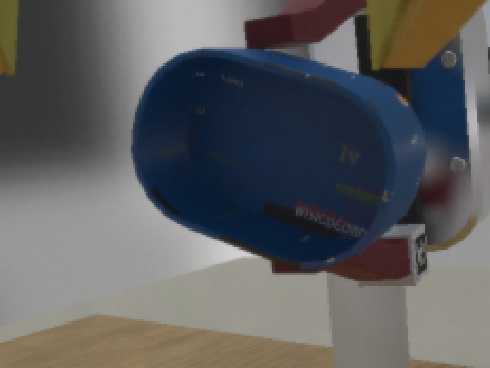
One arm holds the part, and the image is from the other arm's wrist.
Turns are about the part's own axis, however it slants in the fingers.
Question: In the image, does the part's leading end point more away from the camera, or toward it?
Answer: toward

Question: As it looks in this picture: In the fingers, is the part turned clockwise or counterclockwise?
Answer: clockwise

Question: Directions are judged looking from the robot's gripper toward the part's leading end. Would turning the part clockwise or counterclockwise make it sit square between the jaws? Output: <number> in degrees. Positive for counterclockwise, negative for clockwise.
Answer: -22.9
